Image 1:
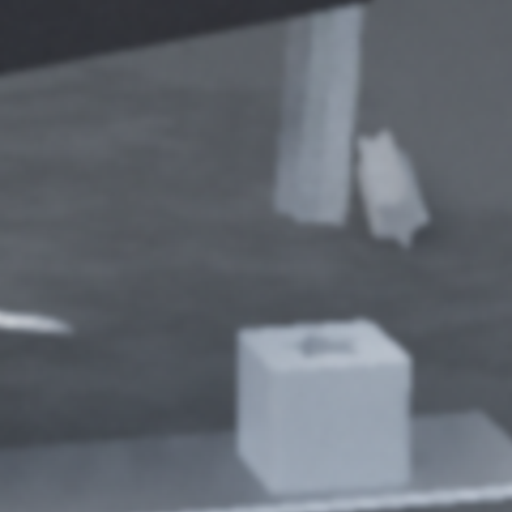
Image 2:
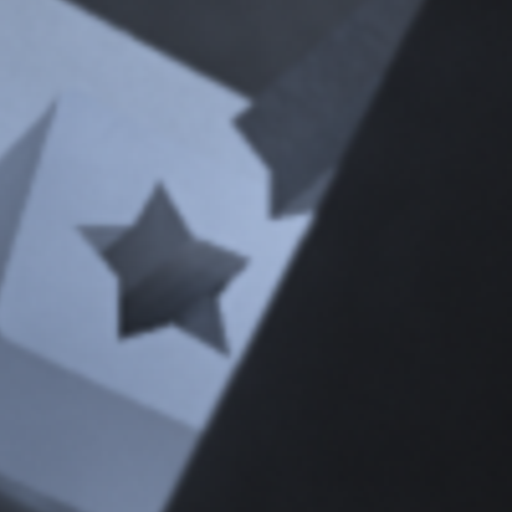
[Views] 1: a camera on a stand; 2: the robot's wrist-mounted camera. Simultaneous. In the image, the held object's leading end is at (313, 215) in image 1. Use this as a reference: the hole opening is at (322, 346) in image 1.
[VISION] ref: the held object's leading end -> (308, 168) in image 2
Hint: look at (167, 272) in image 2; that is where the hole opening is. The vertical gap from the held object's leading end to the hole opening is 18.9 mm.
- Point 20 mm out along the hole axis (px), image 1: (323, 207)
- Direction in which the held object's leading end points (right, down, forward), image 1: [-0.08, 0.94, 0.34]
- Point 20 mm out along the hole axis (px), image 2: (323, 143)
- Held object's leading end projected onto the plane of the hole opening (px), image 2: (161, 288)
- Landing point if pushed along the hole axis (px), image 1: (313, 346)
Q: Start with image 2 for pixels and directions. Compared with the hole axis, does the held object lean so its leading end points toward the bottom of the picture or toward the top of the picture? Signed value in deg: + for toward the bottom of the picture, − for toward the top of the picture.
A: 0
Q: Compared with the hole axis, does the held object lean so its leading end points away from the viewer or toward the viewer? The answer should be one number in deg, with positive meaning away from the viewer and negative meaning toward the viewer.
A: -4
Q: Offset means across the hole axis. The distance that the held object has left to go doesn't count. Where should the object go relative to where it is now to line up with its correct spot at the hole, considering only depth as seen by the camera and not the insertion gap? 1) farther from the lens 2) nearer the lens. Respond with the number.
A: 1
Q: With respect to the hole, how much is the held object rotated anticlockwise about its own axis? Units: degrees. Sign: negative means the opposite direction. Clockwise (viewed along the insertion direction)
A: -3
